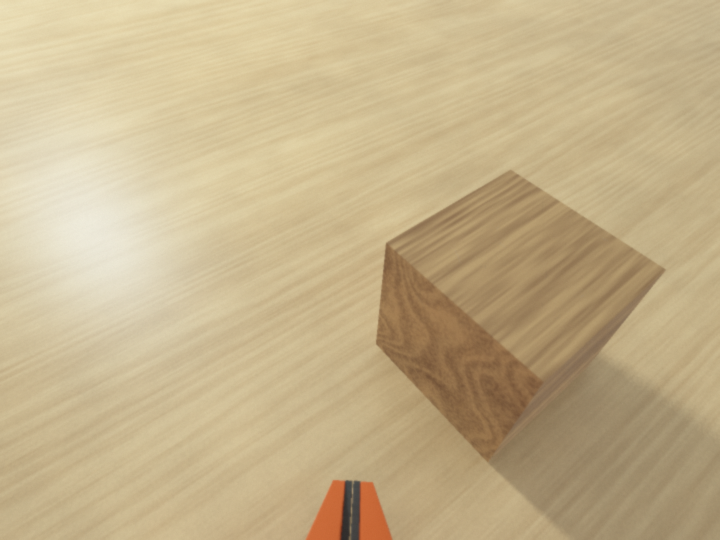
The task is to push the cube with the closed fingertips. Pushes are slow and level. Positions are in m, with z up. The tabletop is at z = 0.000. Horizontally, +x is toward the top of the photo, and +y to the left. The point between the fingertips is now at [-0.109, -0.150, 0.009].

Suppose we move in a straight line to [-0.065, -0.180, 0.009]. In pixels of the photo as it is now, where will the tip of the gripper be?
[448, 343]

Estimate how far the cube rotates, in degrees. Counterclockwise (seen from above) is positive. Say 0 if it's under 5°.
-11
